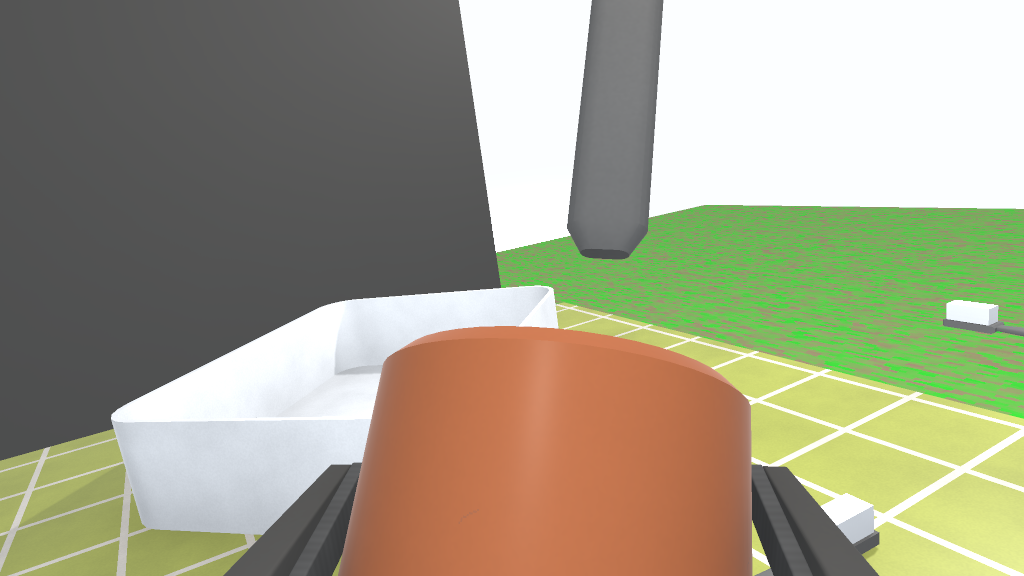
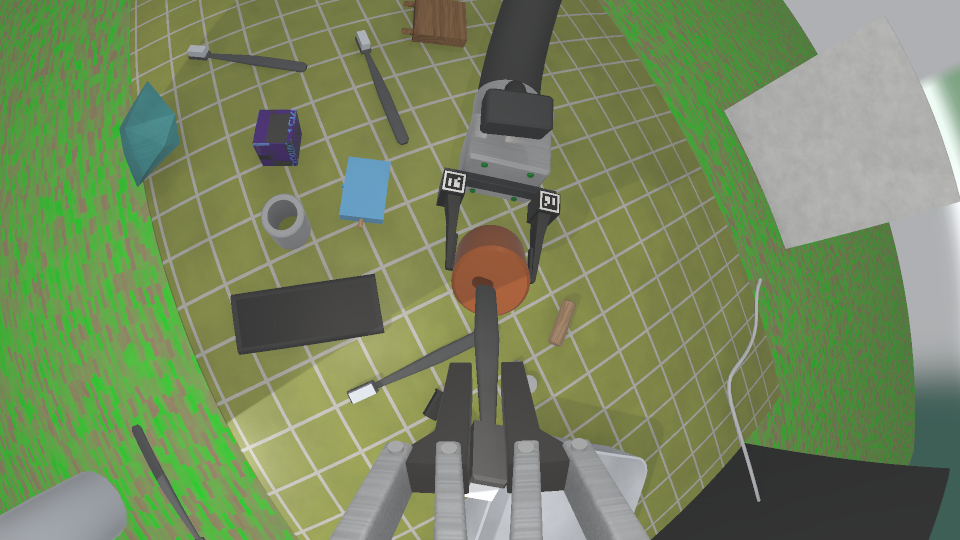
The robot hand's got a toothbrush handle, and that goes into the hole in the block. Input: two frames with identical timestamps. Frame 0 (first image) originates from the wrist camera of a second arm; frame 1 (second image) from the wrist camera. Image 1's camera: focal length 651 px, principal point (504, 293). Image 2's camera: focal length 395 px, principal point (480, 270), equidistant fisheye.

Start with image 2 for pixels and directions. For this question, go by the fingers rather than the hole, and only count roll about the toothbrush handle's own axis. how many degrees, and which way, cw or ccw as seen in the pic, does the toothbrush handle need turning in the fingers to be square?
17.7° ccw
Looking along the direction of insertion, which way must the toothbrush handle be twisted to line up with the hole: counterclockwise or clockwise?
clockwise
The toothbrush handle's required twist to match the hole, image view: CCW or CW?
CW
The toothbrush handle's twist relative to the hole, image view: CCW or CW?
CCW
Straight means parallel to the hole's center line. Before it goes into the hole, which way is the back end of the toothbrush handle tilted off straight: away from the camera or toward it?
The back end is tilted 4.1° toward the camera.
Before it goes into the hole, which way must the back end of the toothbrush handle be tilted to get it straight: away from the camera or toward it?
The back end must be tilted 4.1° away from the camera.
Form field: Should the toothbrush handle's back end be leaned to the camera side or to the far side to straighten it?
The back end should be leaned 4.1° to the far side.
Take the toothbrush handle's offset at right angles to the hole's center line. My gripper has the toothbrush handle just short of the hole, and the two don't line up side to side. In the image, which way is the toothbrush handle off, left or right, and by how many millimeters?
Right, 2.0 mm
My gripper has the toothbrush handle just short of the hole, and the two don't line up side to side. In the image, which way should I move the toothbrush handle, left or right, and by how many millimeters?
Left, 2.0 mm
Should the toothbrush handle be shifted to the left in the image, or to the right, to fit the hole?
It should be shifted to the left.
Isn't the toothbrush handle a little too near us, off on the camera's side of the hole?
Yes
